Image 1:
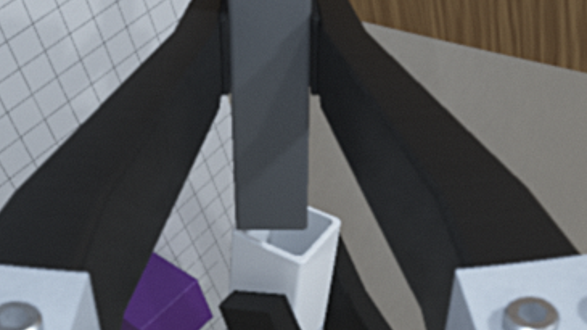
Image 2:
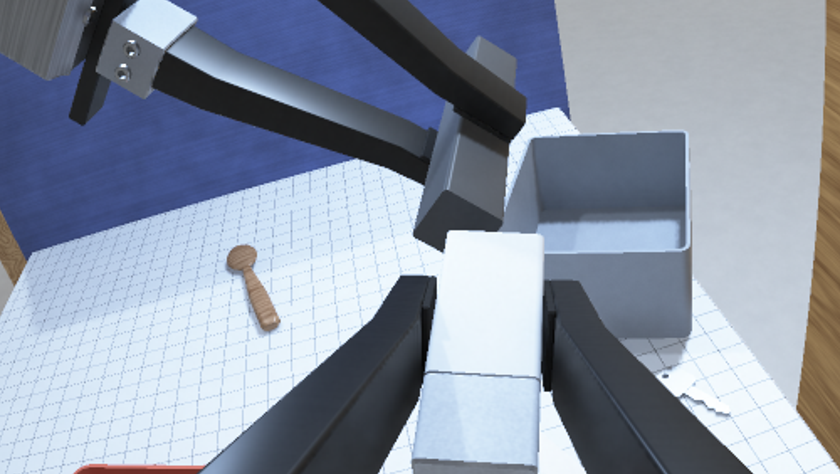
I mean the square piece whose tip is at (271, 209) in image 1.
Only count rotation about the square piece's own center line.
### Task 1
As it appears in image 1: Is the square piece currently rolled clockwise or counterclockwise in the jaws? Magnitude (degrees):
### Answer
0°
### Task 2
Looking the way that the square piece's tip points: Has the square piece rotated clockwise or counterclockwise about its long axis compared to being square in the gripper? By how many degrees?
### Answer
0°
